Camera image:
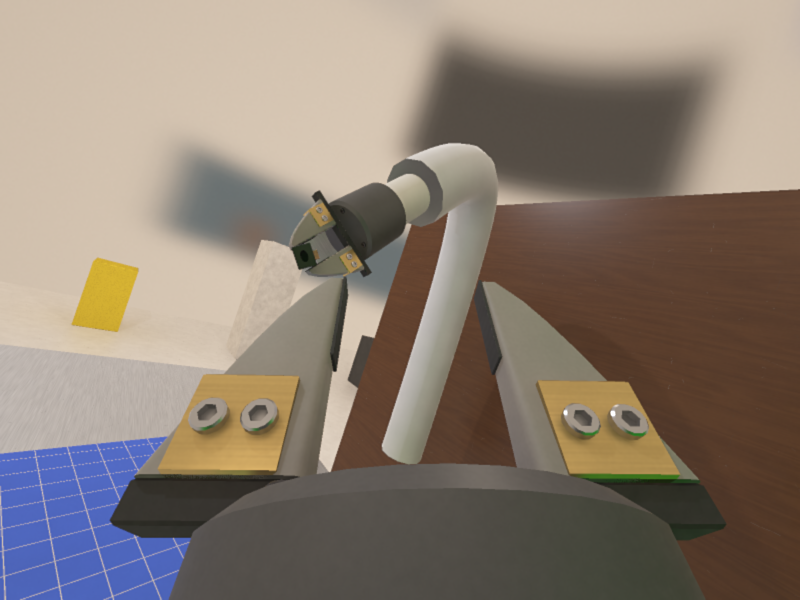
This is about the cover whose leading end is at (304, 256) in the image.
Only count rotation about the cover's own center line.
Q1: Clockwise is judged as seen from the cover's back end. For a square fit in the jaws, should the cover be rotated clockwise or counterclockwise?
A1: Clockwise
